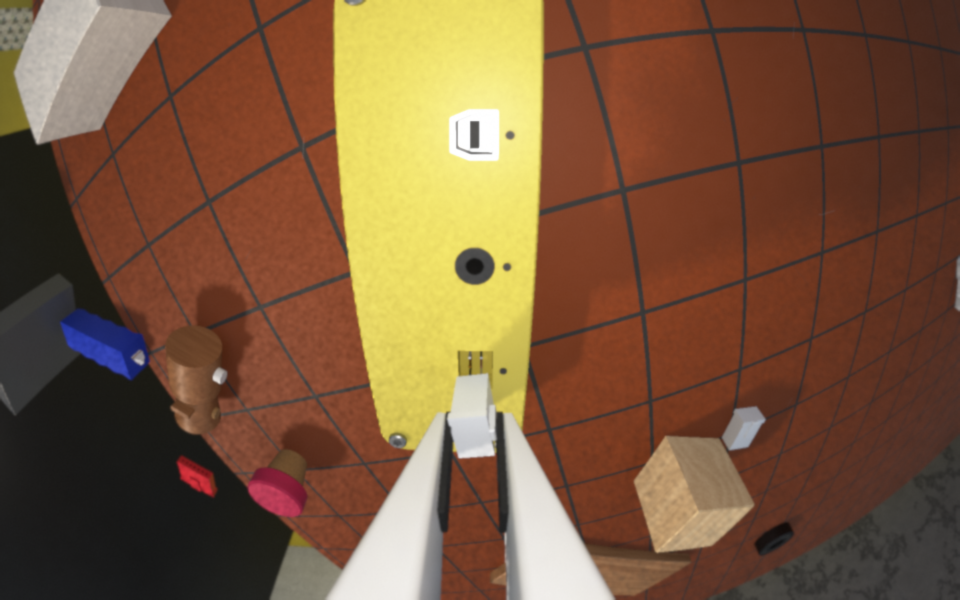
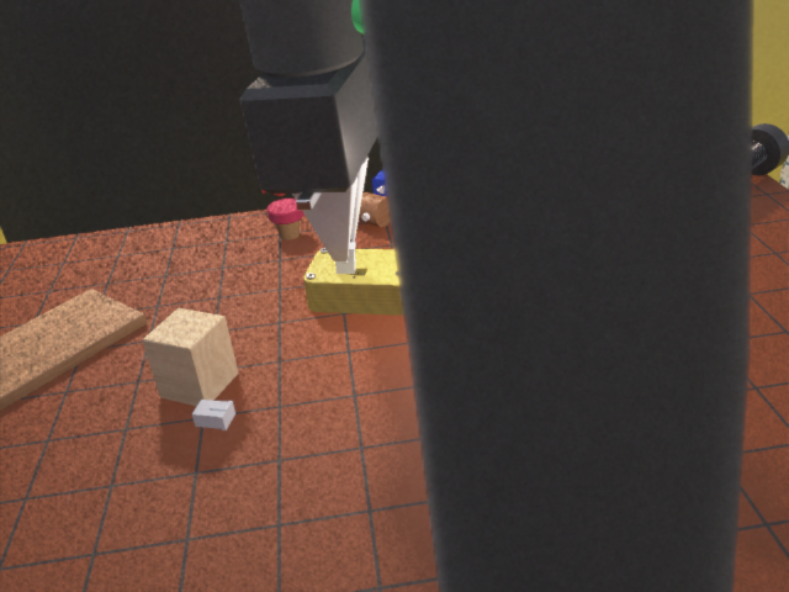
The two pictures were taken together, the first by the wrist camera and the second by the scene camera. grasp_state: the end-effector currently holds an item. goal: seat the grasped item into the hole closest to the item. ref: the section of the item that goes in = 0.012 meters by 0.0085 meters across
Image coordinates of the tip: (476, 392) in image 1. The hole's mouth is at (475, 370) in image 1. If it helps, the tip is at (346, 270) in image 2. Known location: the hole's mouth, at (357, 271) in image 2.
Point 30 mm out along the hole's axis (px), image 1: (471, 457)
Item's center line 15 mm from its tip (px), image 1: (472, 429)
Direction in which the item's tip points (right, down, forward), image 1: [0.05, -0.41, 0.91]
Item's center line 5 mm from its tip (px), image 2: (345, 264)
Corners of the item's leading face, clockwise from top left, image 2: (337, 267), (355, 267), (354, 273), (336, 274)
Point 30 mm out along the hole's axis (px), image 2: (351, 230)
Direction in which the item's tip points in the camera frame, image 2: [0.03, 0.87, 0.50]
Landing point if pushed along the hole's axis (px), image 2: (346, 271)
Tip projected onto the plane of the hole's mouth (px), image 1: (476, 390)
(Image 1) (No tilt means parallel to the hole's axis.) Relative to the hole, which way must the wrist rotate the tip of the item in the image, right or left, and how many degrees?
Left, 2 degrees
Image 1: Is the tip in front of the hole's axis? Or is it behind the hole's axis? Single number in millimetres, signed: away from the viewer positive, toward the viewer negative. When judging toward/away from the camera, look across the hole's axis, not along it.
7
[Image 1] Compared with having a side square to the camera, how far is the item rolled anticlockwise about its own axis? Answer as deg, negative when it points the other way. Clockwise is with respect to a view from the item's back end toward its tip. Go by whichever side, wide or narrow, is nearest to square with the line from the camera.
14
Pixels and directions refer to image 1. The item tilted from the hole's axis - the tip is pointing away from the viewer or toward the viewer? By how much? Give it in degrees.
Away, 3 degrees
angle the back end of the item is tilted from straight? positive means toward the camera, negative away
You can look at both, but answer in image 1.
+3°
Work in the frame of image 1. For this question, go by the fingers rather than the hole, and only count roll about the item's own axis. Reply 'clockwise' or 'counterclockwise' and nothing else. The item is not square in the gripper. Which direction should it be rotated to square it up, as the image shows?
clockwise
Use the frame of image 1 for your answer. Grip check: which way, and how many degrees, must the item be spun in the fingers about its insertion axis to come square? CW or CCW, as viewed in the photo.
CW 9°
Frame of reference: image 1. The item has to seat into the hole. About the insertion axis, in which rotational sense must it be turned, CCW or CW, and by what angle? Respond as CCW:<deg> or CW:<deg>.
CW:9
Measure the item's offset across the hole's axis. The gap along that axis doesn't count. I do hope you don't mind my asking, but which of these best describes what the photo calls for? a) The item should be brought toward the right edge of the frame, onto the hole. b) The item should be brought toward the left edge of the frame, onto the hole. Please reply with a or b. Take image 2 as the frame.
a
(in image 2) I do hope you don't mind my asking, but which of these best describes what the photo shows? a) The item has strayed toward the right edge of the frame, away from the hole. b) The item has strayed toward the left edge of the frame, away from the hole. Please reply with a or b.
b
